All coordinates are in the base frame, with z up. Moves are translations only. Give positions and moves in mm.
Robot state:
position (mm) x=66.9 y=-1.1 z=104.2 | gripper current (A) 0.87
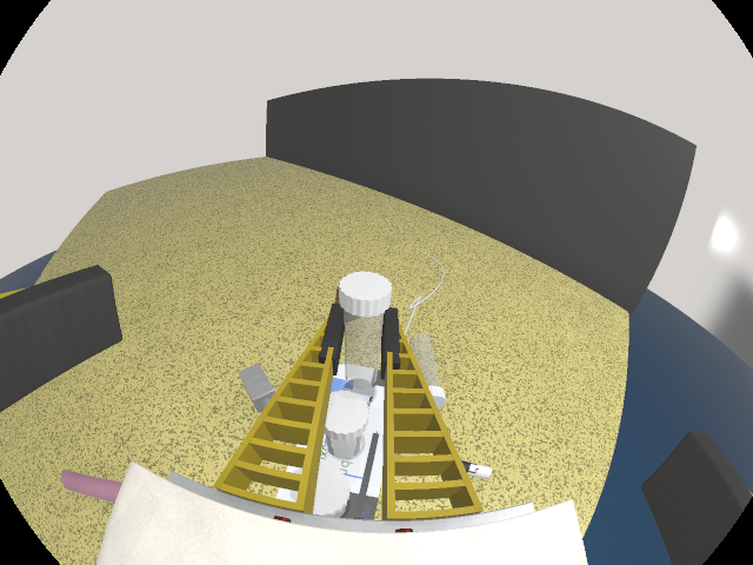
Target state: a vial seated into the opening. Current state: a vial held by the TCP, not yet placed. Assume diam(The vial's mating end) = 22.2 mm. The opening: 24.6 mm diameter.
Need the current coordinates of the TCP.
x=66.9 y=-1.1 z=104.2
